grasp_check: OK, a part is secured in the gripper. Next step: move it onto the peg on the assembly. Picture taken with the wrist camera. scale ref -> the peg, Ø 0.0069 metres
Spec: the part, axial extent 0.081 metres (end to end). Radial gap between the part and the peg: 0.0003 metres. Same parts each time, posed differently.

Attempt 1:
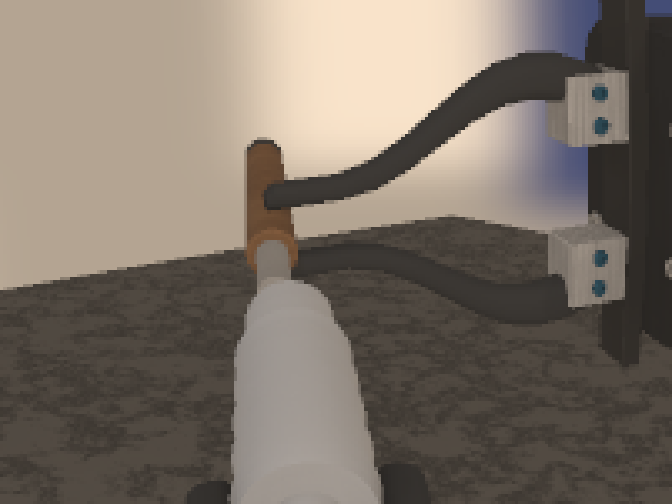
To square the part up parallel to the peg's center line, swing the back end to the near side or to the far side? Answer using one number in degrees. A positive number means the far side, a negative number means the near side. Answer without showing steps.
0.2

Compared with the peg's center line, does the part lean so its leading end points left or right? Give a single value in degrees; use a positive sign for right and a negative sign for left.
0.0
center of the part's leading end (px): (289, 321)
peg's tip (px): (275, 293)
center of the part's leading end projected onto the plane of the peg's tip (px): (285, 285)

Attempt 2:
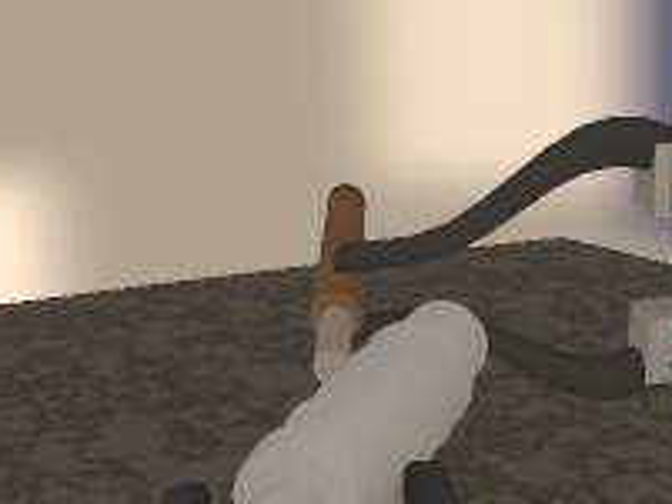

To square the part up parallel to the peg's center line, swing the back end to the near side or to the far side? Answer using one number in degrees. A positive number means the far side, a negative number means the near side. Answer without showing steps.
3.6

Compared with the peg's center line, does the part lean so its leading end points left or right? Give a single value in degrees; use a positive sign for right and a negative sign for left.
20.4
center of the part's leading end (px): (445, 342)
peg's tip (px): (331, 367)
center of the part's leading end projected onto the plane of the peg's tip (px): (441, 320)
